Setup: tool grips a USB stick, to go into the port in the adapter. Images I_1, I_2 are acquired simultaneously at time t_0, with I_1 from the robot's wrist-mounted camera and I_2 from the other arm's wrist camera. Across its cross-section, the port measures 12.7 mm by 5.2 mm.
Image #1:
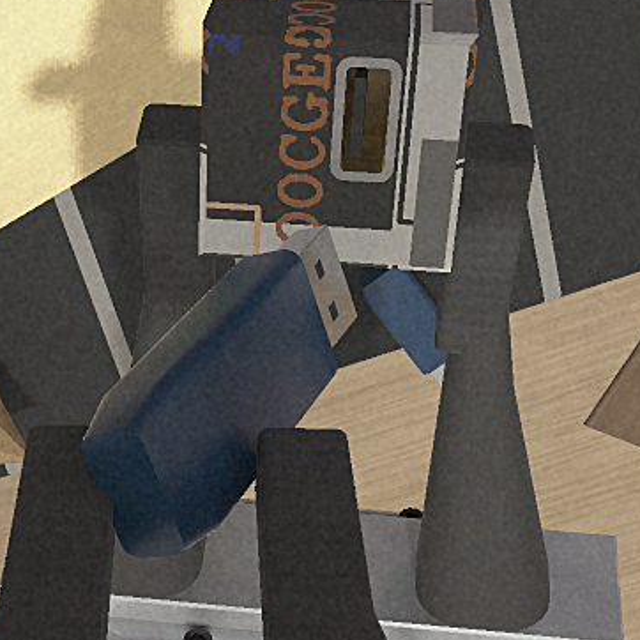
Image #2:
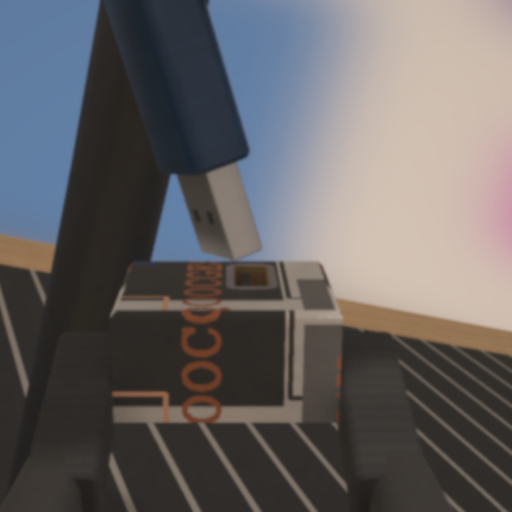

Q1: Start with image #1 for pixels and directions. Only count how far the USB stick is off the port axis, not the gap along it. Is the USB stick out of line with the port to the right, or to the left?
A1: left
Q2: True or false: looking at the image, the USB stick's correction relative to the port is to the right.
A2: True
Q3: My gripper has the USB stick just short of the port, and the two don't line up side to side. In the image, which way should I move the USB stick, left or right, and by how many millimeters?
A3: Right, 2 mm
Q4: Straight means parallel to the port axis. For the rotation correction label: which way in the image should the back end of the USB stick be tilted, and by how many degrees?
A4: Right, 17.2°
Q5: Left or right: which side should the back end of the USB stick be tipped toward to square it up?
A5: Right
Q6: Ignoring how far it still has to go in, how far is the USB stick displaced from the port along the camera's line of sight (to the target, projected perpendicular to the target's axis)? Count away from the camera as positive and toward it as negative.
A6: +16 mm
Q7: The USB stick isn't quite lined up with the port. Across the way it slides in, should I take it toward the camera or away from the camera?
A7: toward
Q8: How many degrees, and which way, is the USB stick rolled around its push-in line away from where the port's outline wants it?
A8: 22.4° counterclockwise.
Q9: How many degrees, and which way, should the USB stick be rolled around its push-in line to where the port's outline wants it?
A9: 22.4° clockwise.
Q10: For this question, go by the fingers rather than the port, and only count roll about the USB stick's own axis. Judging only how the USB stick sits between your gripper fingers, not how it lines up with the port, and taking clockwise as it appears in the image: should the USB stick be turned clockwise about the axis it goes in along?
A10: Yes
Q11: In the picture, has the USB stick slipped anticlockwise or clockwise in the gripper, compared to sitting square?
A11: anticlockwise
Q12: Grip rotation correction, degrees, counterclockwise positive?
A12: -22.3°
